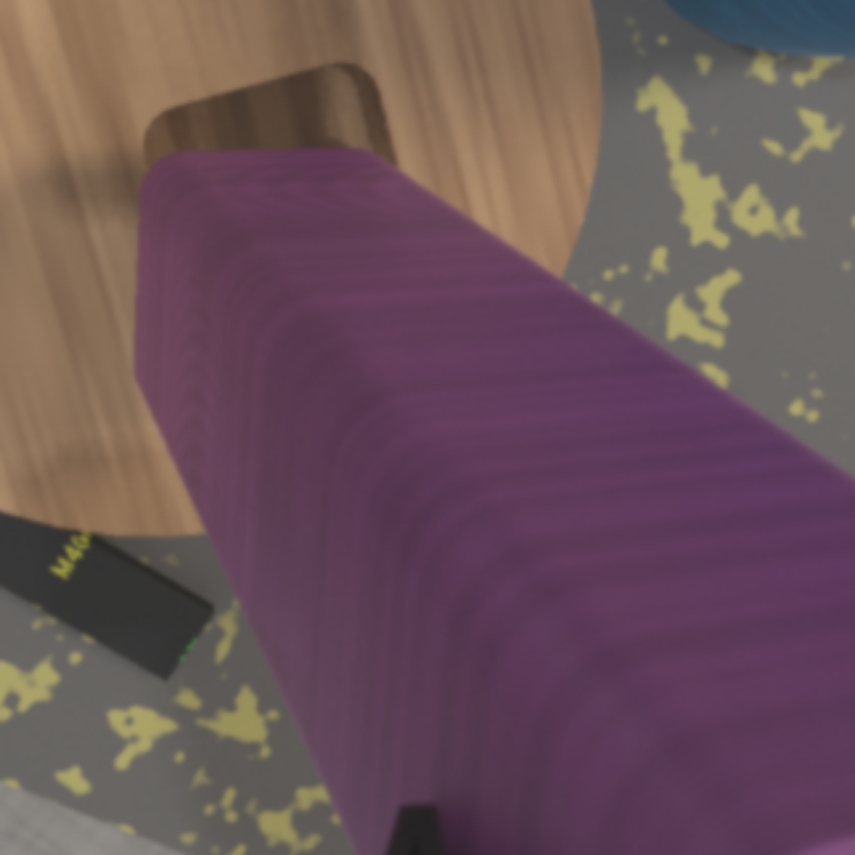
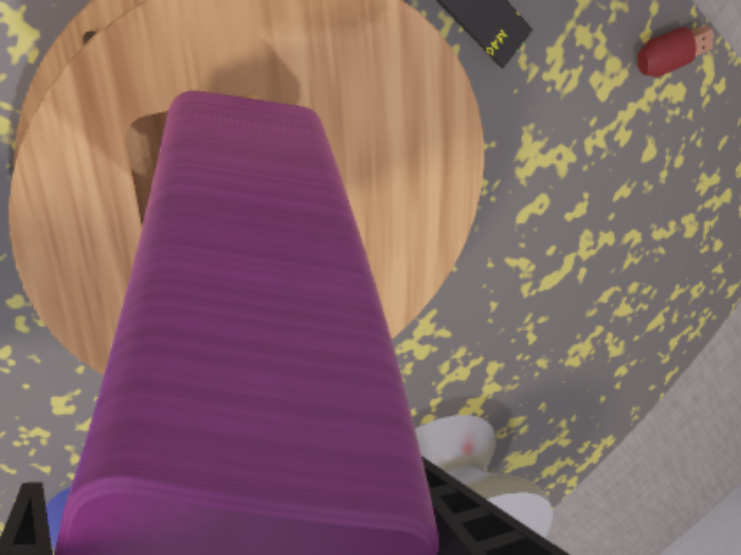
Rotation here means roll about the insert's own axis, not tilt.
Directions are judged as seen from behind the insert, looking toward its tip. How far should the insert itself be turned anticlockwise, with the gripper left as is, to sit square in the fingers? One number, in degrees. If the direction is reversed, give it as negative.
5
